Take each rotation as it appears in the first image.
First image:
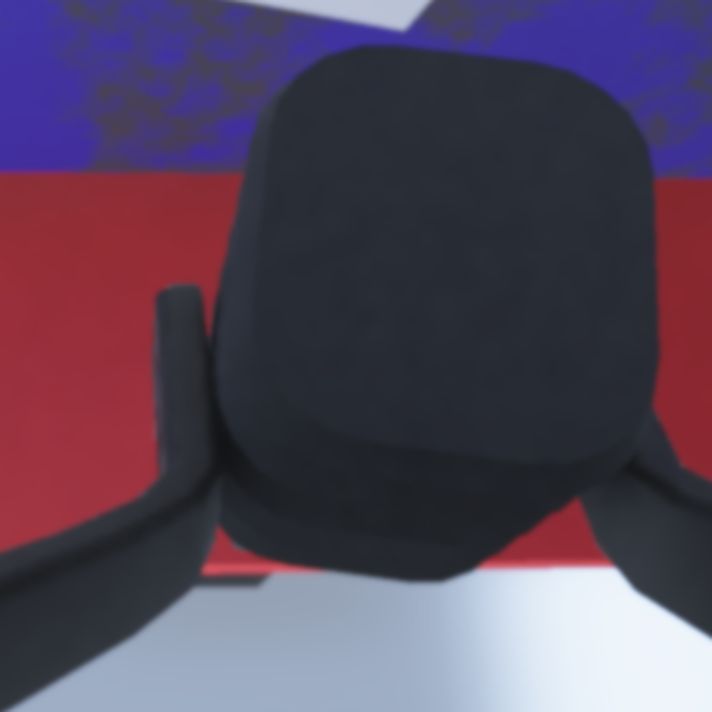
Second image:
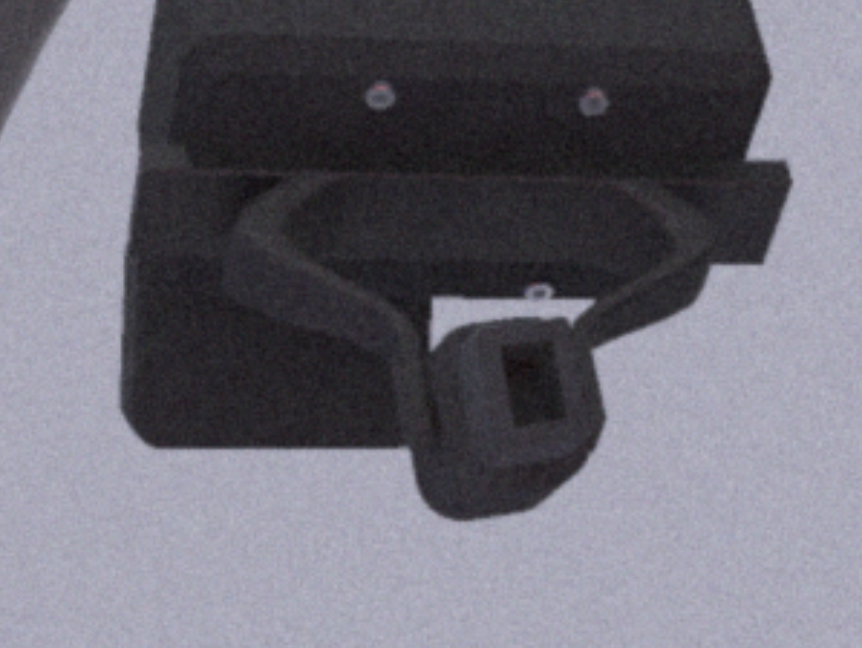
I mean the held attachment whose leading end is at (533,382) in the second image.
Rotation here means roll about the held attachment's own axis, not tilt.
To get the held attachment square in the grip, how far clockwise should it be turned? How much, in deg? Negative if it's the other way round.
-8
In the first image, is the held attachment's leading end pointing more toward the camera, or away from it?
Away
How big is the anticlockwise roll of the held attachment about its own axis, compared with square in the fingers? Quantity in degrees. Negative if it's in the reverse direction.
-8
